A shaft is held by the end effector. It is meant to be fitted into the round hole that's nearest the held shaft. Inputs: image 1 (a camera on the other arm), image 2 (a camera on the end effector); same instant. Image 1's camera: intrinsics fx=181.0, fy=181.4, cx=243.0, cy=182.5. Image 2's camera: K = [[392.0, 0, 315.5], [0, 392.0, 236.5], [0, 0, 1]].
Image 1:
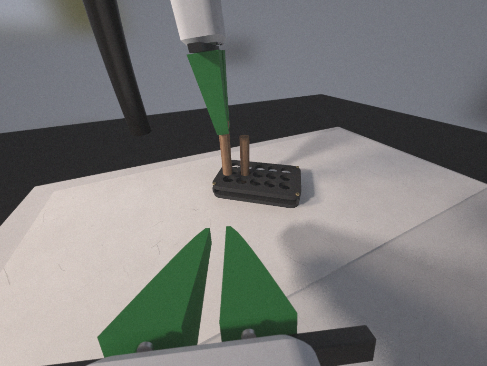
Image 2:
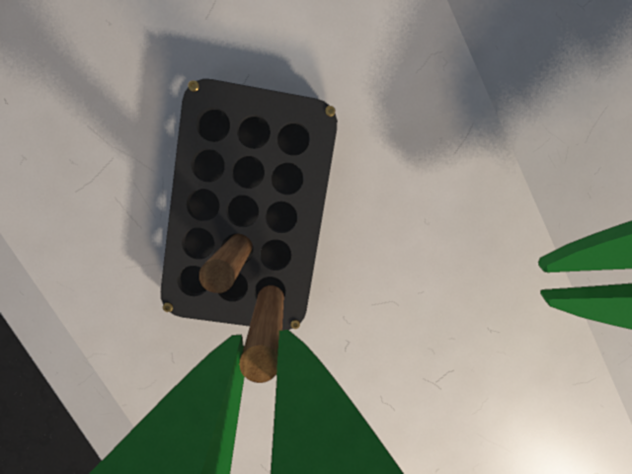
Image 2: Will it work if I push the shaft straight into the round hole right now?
Yes. It's lined up and straight, so slide it straight in.
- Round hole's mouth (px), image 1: (228, 178)
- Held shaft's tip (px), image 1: (227, 173)
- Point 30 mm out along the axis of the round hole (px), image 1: (227, 162)
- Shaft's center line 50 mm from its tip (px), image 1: (224, 142)
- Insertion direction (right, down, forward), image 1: [0.02, 0.81, 0.59]
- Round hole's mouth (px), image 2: (270, 291)
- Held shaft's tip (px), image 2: (270, 298)
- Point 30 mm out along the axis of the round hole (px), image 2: (267, 308)
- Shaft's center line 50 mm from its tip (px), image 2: (265, 333)
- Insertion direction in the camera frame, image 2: [-0.06, -0.14, 0.99]
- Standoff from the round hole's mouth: 11.4 mm
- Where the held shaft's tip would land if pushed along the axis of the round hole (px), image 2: (271, 292)
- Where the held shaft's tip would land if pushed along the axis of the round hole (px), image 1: (228, 179)
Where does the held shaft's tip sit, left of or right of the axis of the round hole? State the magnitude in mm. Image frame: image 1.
Left, 0.6 mm
